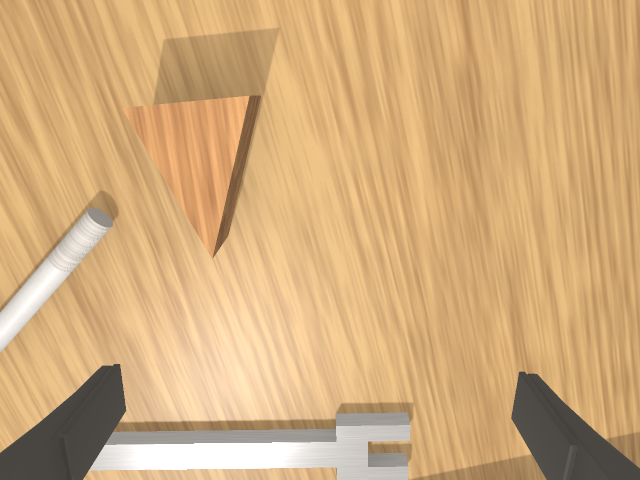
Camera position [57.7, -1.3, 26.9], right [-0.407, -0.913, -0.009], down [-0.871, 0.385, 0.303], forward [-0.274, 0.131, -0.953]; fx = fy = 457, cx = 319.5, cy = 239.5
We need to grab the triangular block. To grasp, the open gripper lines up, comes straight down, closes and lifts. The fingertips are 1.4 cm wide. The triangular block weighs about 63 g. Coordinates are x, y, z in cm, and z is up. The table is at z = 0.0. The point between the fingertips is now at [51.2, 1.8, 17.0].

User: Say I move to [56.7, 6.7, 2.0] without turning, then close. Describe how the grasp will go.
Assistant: It's held firmly, and lifts cleanly.
